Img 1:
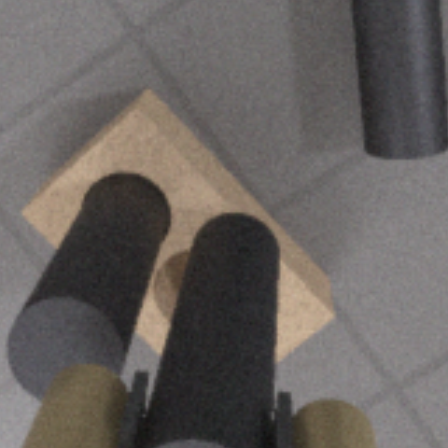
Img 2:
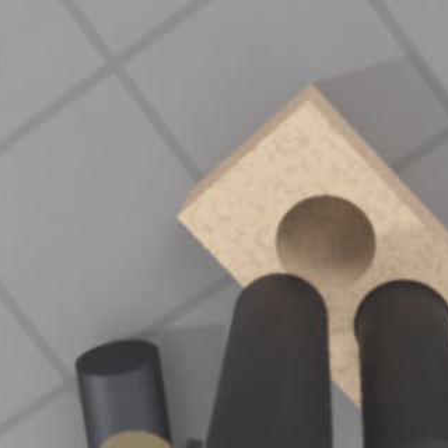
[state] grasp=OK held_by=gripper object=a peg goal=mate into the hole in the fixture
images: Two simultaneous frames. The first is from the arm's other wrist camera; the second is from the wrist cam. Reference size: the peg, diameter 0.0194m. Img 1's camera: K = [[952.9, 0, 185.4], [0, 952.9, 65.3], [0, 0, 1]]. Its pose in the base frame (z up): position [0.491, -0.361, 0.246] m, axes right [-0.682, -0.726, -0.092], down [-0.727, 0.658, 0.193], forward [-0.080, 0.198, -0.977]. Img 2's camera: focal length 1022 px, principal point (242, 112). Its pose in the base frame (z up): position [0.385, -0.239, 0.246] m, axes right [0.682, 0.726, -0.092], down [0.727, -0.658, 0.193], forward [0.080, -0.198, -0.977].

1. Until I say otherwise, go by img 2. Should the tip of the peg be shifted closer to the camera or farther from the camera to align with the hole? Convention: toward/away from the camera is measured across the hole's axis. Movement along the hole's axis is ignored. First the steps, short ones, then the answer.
Img 2: tip at (280, 318), hole at (325, 243)
Img 1: tip at (235, 254), hole at (198, 291)
Let g be the gap along the axis, d the offset away from img 2's camera, and s the offset to the right in img 2
s ≈ -7.7 mm
In img 2 it looks 15.5 mm out along the axis: 0.32 g + 0.95 d + 0.05 s = 15.5
In img 1 it looks -9.2 mm out along the axis: 0.42 g - 0.9 d + 0.08 s = -9.2
Solving: g = 8.9 mm, d = 13.7 mm
=> closer
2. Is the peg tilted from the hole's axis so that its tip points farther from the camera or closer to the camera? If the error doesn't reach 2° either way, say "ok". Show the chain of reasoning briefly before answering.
If it were straight, the peg would be seen about 23° from end-on
It's seen about 22° from end-on
Its tail end leans 23 - 22 = 1° closer to the camera, so its tip points farther from the camera
=> ok
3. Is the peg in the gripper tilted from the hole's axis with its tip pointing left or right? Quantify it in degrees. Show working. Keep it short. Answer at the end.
Tip at (280, 318)
50 mm back along its center line: (270, 439)
If it were straight, that would be at (263, 444)
The difference has a component of 6.7 px right
At about 6.49 px/mm, that's 6.7 / 6.49 = 1.0 mm
Its tail end leans asin(1.0 / 50) = 1° that way, so its tip points left
=> 1° left
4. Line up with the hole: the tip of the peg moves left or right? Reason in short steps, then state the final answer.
Tip at (280, 318), hole at (325, 243)
Gap along the axis ≈ 9.1 mm
Pushed straight in, it lands at (283, 301)
Its miss has a component of 36.9 px left
Scale that way ≈ 4.79 px/mm
Offset = 36.9 / 4.79 = 7.7 mm
=> right
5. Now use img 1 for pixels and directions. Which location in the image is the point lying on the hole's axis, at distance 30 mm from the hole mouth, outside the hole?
(186, 355)
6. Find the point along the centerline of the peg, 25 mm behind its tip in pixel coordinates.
(227, 307)
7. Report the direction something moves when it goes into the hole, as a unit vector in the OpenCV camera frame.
[0.09, -0.19, 0.98]
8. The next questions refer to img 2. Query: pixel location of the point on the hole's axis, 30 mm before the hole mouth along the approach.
(323, 296)
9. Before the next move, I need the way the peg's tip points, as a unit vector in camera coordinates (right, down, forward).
[0.07, -0.18, 0.98]
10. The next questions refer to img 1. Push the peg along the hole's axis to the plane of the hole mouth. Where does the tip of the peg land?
(237, 238)
